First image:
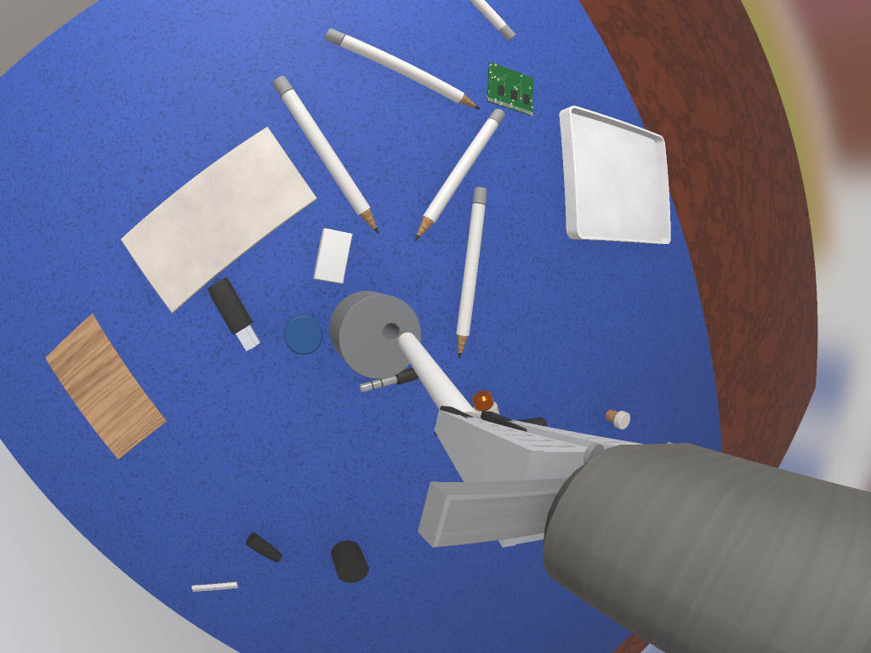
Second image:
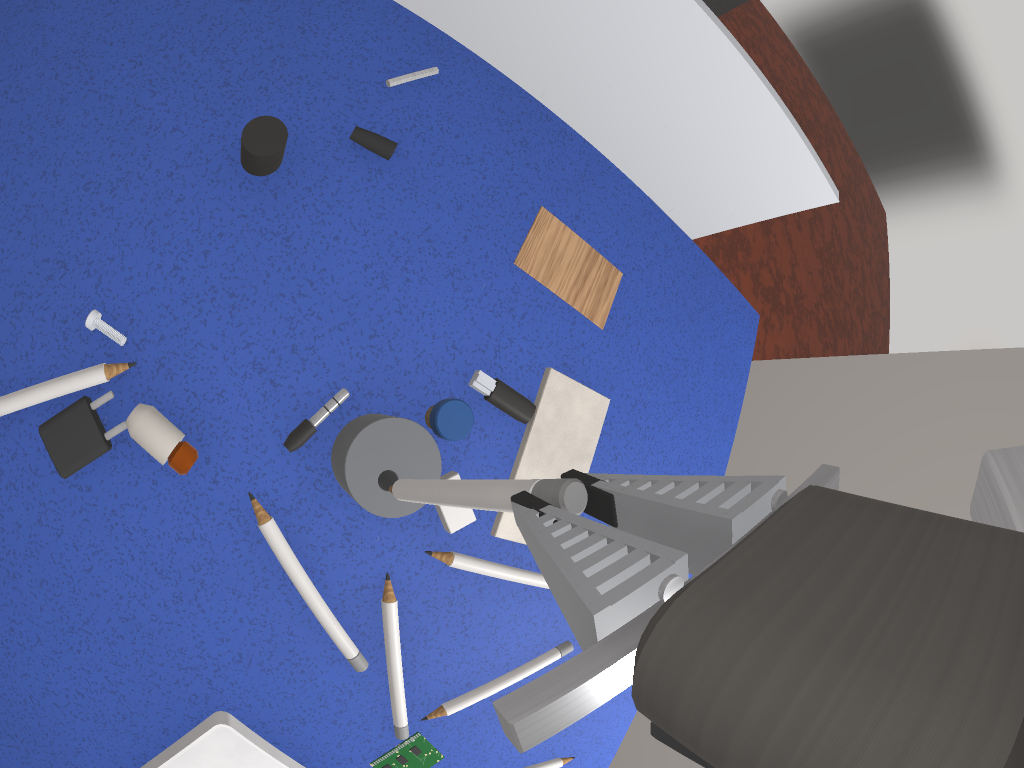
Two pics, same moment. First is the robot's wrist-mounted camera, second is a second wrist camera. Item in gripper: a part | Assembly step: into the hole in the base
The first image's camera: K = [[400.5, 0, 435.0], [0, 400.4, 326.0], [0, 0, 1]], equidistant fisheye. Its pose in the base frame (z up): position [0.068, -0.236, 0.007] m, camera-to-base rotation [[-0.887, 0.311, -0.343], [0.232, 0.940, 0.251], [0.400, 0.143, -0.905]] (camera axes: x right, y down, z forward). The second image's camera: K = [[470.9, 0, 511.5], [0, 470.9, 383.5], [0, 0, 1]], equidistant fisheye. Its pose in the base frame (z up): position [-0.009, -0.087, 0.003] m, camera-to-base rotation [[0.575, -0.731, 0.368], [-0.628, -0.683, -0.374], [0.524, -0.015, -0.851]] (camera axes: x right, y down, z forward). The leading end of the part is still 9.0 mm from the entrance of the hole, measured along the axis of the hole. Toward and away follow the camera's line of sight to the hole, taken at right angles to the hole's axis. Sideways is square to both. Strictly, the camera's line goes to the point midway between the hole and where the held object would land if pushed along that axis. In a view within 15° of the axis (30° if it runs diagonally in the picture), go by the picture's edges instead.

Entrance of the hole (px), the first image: [391, 332]
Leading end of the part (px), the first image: [401, 332]
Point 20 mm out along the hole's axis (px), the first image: [401, 337]
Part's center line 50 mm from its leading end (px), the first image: [418, 356]
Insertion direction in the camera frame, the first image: [-0.40, -0.14, 0.91]
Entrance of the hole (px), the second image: [388, 480]
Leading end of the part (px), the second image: [388, 488]
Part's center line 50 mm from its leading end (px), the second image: [428, 491]
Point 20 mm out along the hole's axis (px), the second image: [399, 487]
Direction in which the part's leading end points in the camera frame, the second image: [-0.58, 0.17, 0.80]
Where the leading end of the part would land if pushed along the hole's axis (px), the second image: [383, 485]
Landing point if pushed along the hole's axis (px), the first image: [396, 330]
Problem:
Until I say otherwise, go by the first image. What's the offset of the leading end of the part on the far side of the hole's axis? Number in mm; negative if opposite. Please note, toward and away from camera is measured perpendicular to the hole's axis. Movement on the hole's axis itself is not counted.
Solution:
3.0
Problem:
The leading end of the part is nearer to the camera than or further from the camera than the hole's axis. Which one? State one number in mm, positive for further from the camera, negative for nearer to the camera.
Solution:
3.0
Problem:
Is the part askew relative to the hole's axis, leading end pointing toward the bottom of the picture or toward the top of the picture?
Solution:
Up
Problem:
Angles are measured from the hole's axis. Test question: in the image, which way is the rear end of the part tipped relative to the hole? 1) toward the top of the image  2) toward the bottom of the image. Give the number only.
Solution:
2
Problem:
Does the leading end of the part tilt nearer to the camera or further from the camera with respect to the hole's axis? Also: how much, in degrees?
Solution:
Further, 5°
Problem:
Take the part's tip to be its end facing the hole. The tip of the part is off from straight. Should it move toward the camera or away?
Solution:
toward
